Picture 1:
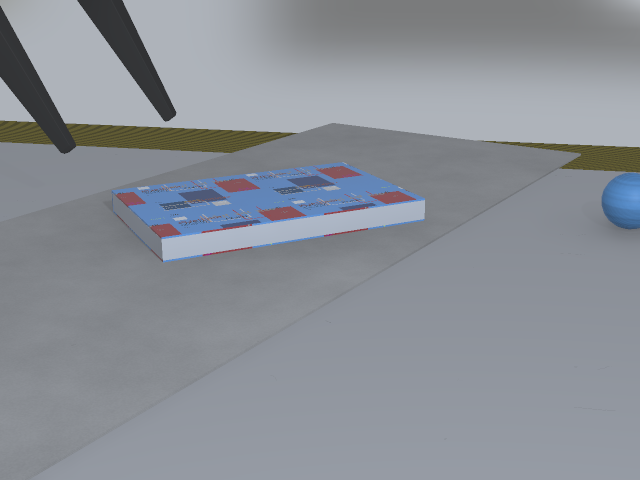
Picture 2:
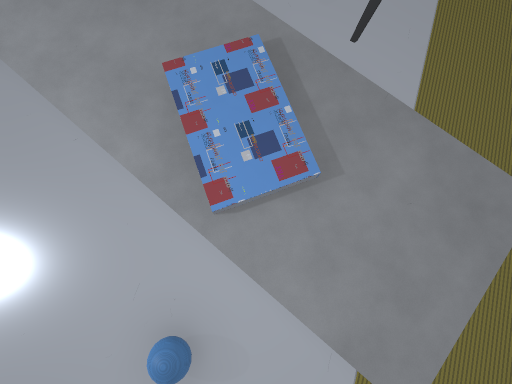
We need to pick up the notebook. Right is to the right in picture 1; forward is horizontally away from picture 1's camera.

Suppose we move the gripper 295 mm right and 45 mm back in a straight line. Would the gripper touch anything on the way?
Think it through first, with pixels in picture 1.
Path of the gripper's tip: (124, 133) to (625, 147)
Height above the table: 40 mm to 40 mm
Nothing is in the way.
Answer: No.
